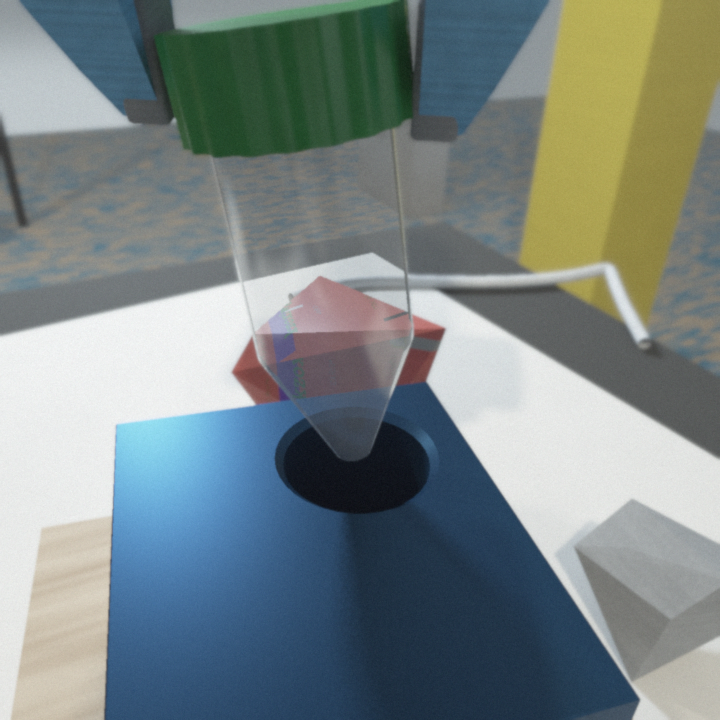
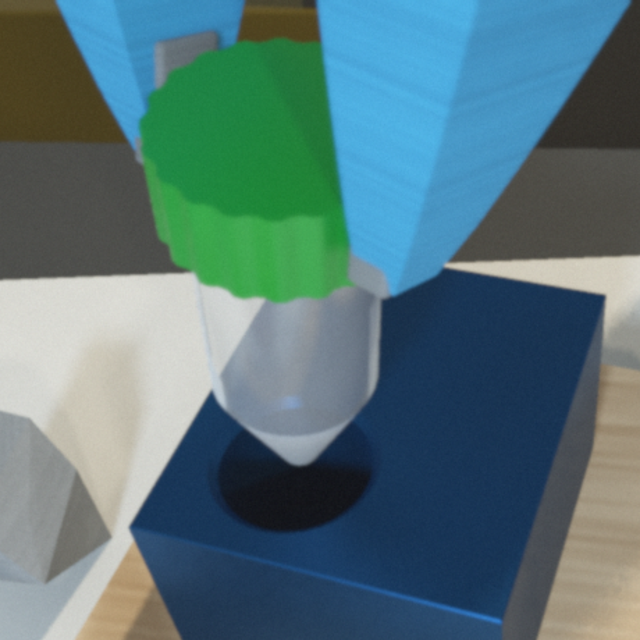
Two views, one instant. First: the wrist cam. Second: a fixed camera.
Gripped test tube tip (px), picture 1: [353, 449]
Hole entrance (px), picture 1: [357, 454]
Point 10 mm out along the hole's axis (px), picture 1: [358, 414]
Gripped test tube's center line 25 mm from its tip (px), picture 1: [335, 340]
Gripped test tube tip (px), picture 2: [300, 449]
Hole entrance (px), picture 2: [294, 460]
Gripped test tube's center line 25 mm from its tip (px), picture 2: [294, 368]
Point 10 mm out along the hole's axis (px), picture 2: [285, 426]
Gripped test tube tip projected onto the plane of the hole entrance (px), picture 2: [302, 457]
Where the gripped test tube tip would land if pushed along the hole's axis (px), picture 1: [353, 459]
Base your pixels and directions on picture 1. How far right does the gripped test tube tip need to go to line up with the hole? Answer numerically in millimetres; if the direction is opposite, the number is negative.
0.8
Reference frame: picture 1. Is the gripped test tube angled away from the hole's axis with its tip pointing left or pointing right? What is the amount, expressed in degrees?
9.0° right
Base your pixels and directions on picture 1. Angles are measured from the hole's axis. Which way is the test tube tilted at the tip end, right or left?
Right
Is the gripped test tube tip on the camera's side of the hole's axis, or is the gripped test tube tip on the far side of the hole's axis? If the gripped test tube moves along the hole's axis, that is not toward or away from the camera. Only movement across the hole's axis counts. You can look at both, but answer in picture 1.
Camera's side
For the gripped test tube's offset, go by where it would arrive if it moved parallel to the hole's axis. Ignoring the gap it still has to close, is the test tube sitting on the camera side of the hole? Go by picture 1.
Yes
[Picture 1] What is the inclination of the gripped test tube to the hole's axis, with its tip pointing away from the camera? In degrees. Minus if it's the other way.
-0.7
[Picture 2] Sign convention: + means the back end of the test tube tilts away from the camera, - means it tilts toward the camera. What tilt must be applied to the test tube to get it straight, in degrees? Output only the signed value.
+7.5
